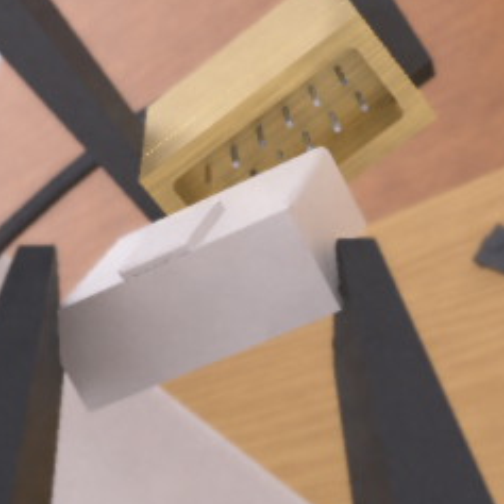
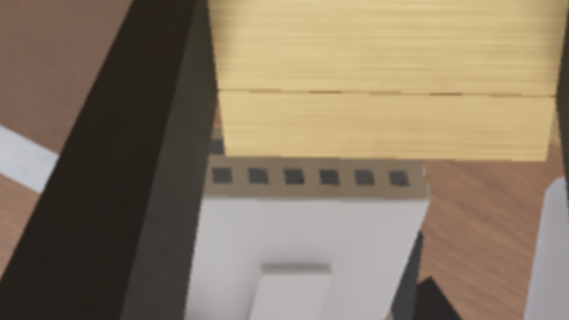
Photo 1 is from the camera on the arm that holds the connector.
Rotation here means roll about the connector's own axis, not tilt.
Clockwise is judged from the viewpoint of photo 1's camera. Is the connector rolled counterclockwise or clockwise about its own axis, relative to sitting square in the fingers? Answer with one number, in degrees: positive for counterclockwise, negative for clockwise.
28

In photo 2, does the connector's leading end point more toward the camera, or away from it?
toward
